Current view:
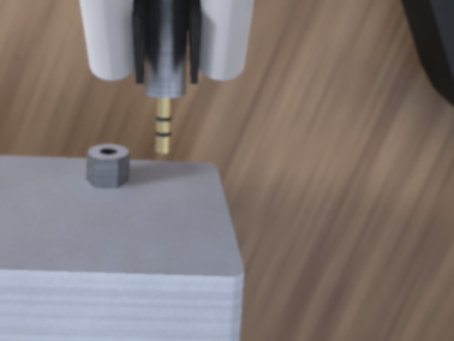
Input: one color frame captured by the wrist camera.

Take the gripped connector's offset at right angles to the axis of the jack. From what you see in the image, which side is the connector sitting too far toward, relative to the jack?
The right
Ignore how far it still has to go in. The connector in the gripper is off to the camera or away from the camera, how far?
To the camera, 6 mm.
